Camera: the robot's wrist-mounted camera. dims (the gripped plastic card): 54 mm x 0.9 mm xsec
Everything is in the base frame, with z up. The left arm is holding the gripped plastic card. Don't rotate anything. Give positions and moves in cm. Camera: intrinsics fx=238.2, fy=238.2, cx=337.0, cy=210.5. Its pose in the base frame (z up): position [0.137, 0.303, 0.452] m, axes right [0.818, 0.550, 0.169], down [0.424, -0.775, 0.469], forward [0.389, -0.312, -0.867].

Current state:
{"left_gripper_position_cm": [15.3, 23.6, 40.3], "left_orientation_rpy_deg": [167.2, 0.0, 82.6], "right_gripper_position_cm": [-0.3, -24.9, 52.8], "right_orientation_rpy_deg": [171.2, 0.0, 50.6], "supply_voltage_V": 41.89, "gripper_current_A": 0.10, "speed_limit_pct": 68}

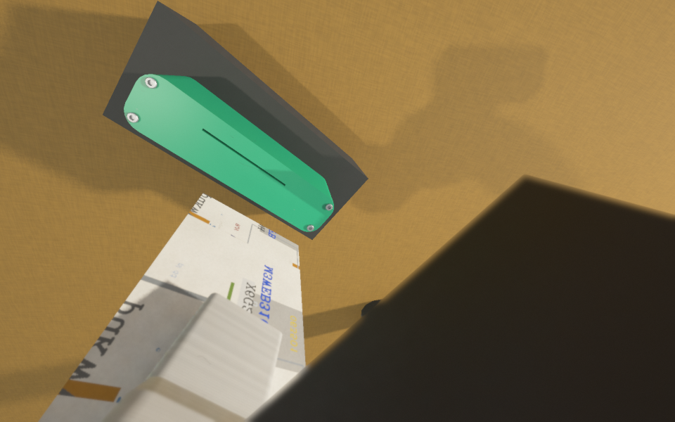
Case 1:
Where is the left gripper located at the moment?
[15.3, 23.6, 40.3]

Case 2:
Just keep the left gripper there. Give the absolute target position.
[15.3, 23.6, 40.3]
